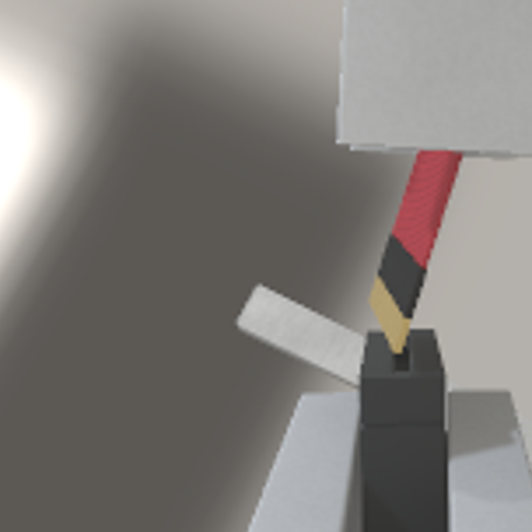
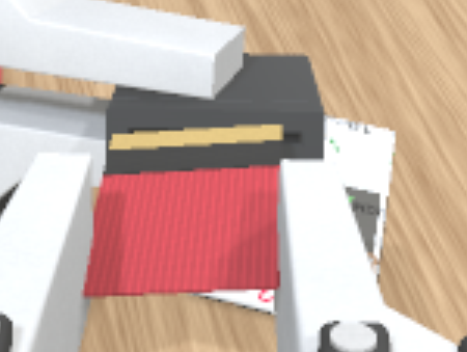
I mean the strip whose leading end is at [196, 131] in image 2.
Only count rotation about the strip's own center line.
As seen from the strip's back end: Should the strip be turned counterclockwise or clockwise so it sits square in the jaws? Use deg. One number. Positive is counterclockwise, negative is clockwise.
-8.3
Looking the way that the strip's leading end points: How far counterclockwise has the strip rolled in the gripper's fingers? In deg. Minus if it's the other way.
8.3
